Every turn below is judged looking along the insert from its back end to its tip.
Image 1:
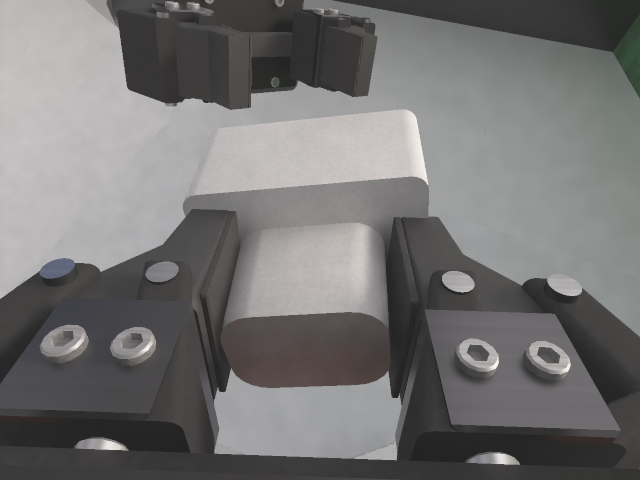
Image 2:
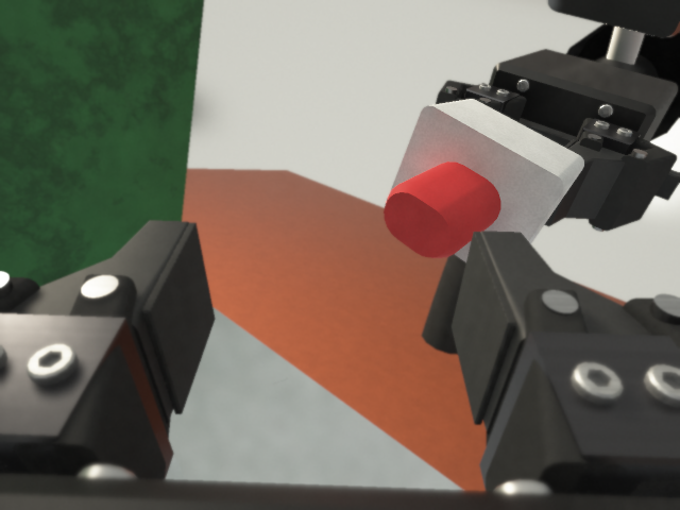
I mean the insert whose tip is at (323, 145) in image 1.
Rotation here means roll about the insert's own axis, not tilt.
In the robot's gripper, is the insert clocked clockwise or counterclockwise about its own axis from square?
Counterclockwise
